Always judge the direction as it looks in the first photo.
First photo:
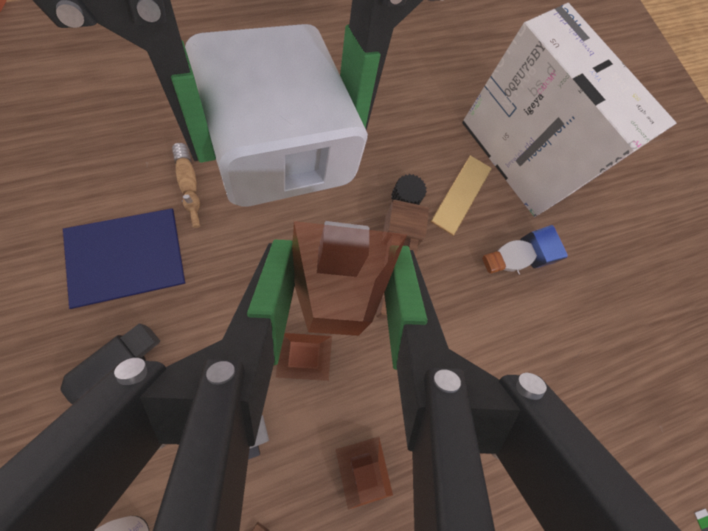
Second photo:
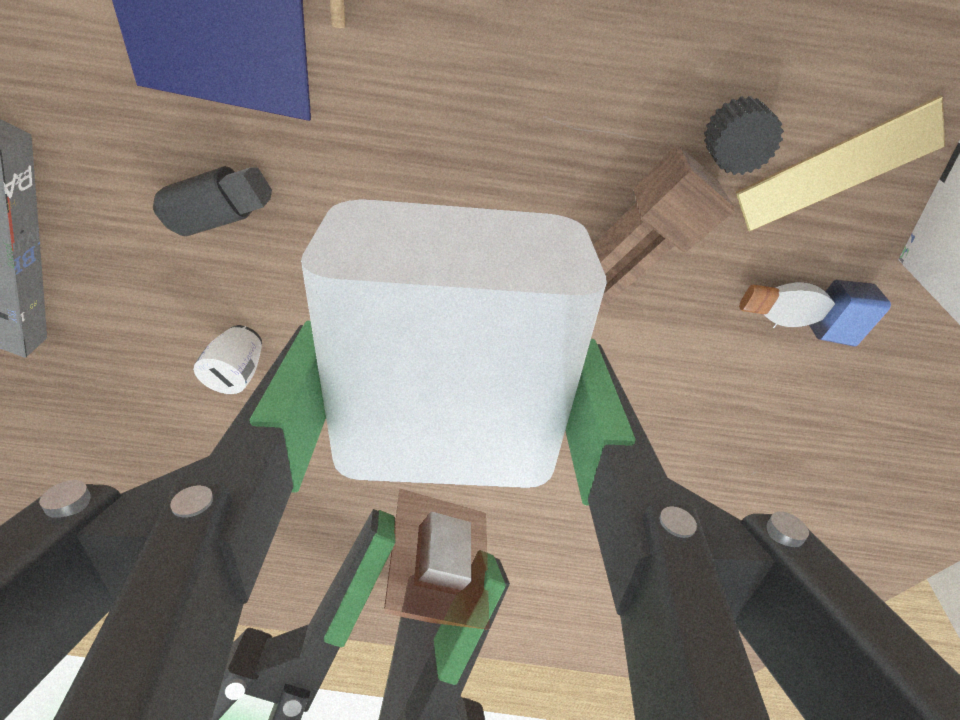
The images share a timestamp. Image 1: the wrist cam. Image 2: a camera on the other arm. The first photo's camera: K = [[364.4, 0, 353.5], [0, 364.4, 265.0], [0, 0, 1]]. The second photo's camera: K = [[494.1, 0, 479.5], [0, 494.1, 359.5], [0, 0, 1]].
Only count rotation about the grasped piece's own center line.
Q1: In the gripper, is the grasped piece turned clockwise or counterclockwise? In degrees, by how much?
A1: 7.7 degrees clockwise
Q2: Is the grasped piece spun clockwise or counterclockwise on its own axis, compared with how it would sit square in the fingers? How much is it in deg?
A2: 7.7 degrees clockwise
